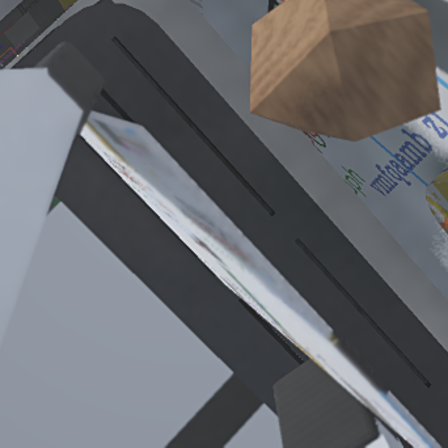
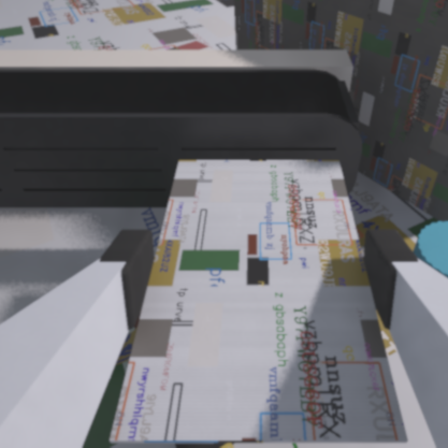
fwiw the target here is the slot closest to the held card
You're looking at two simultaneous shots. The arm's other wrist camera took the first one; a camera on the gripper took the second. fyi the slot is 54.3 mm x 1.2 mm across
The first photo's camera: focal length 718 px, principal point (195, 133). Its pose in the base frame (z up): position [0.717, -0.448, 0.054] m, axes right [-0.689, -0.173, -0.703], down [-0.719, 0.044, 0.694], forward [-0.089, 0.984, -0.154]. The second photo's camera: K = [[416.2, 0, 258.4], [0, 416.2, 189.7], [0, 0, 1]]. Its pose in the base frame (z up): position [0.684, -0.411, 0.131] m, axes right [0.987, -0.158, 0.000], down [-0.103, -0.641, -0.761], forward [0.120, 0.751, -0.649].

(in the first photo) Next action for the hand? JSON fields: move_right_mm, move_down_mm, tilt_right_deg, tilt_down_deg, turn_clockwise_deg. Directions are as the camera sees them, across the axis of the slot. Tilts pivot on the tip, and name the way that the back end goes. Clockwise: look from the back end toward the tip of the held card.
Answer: {"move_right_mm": 0.0, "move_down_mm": 0.1, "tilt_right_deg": 0, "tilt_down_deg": 0, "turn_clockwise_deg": 0}
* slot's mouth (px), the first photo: (135, 190)
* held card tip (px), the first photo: (142, 195)
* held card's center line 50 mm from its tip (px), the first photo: (215, 250)
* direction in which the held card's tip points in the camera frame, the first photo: [-0.28, -0.07, 0.96]
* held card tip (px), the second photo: (259, 160)
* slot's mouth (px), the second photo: (258, 149)
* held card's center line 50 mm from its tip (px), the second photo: (258, 281)
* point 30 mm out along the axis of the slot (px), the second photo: (258, 207)
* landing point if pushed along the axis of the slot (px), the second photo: (259, 149)
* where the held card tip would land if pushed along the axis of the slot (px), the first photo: (135, 190)
